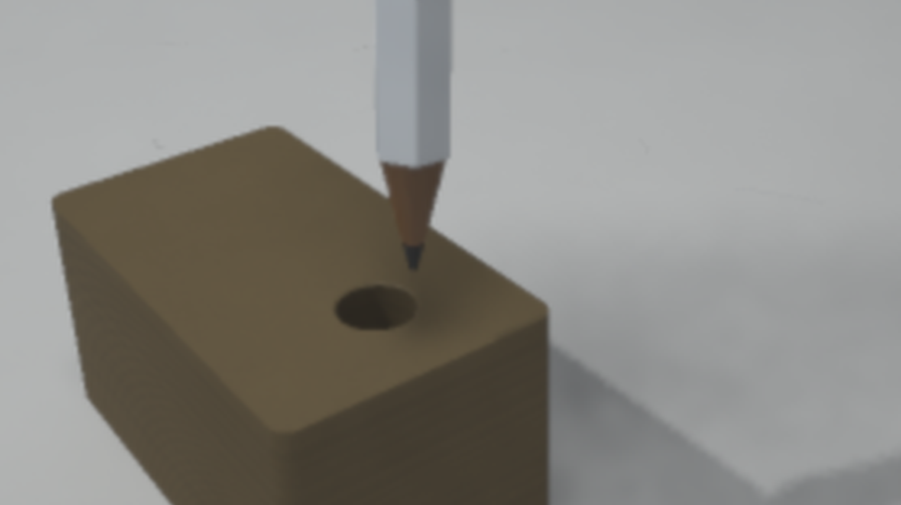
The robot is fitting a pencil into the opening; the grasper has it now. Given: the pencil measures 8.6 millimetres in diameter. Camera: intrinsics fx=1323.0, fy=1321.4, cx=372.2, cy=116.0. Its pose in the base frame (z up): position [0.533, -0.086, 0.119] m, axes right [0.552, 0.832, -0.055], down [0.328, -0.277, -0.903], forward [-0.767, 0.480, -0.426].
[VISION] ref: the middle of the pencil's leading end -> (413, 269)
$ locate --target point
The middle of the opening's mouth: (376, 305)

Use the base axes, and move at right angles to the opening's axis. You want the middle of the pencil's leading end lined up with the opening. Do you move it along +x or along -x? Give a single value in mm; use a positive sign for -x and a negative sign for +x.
10.2
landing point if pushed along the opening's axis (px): (417, 350)
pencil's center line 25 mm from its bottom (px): (412, 47)

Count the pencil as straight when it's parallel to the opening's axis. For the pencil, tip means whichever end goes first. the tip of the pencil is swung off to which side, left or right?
left

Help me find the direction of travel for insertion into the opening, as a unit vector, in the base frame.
[0.00, 0.00, -1.00]
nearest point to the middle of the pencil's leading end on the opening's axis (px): (371, 228)

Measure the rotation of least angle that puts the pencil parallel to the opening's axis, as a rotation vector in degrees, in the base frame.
[5, 3, 0]
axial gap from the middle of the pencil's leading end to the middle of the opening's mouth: 10.5 mm

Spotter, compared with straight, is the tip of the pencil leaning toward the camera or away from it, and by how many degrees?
Toward the camera, 5°

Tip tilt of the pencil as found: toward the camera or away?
As found, the tip is tilted 5° toward the camera.

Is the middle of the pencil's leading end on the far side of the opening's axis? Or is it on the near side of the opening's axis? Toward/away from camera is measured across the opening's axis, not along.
near side
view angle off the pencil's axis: 63°
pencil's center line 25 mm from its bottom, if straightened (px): (403, 54)
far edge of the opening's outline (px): (375, 283)
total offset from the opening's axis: 10.3 mm
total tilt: 6°
